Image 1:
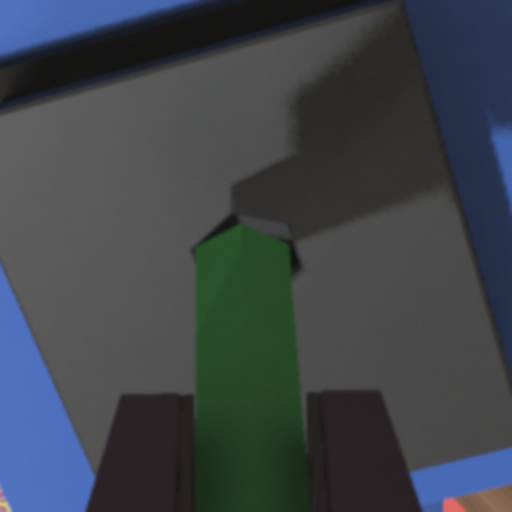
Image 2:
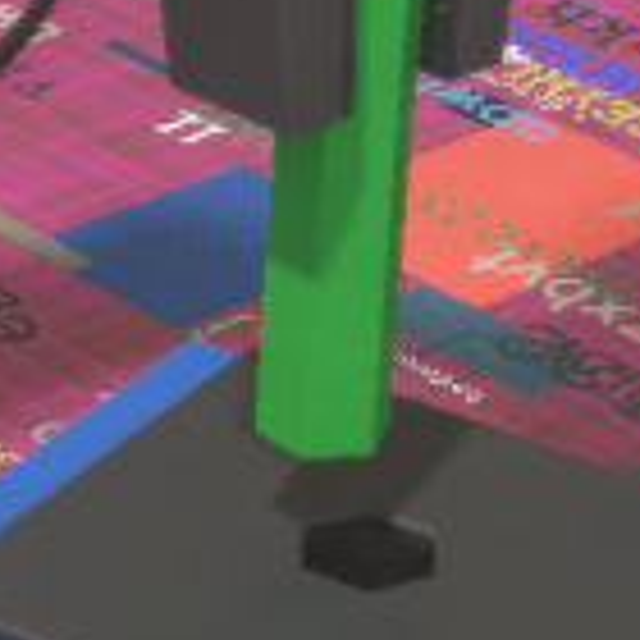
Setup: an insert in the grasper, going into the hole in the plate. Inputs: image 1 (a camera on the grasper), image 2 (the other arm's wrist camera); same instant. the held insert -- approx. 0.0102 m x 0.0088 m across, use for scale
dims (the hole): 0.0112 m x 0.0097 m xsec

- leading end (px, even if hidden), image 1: (242, 264)
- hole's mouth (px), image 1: (248, 260)
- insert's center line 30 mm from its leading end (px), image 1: (251, 481)
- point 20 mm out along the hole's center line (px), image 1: (254, 387)
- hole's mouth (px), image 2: (368, 548)
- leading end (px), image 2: (322, 431)
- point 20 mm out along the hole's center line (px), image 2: (387, 307)
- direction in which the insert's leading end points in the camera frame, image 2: [-0.07, 0.92, 0.39]
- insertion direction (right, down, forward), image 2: [-0.07, 0.92, 0.39]
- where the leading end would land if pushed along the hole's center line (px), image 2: (315, 523)
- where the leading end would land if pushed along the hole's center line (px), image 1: (240, 219)
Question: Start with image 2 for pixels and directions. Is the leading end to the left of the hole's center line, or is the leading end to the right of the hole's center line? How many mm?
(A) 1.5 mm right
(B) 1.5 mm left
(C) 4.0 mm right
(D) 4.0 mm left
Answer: D
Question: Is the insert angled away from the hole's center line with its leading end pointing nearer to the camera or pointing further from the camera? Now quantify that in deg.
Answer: 0°
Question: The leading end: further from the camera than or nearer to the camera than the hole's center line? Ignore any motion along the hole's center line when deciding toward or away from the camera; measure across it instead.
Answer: further
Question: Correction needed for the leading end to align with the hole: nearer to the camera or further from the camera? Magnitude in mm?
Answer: nearer, 2.9 mm
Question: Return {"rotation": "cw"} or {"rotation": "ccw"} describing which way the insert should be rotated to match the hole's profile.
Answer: {"rotation": "ccw"}
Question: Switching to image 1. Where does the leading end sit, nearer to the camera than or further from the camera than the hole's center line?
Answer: nearer
